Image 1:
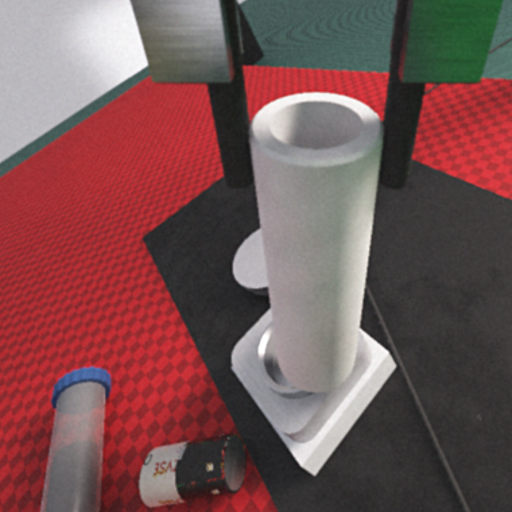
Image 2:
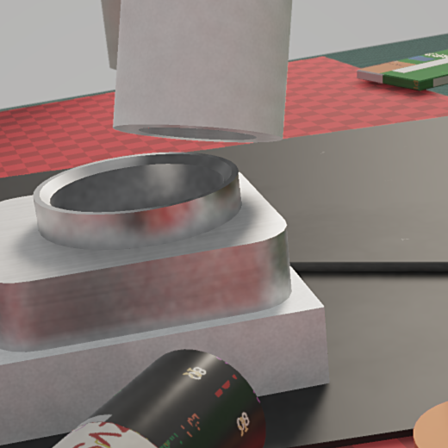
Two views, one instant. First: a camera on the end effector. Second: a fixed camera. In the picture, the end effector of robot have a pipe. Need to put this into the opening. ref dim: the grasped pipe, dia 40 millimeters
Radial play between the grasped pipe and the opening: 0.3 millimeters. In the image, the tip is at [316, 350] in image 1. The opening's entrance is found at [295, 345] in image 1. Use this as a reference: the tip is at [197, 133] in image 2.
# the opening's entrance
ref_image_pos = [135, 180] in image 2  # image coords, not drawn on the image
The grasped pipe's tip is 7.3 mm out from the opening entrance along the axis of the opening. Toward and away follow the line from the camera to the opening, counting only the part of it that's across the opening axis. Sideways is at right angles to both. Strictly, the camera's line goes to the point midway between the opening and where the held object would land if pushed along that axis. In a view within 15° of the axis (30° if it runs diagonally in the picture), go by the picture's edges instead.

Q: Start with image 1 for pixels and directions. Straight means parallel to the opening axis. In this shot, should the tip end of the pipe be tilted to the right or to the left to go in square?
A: It should be tilted to the right.
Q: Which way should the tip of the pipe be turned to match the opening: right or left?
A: Right
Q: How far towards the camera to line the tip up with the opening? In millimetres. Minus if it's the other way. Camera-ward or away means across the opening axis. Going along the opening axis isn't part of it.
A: -16
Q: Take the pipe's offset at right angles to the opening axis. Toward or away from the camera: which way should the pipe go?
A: Away from the camera
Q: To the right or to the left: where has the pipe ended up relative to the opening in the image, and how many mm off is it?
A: To the right, 6 mm
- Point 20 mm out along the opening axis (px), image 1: [280, 327]
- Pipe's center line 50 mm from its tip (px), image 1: [316, 292]
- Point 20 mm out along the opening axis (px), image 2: [124, 95]
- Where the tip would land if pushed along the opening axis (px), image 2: [200, 163]
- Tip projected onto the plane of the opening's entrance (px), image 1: [321, 356]
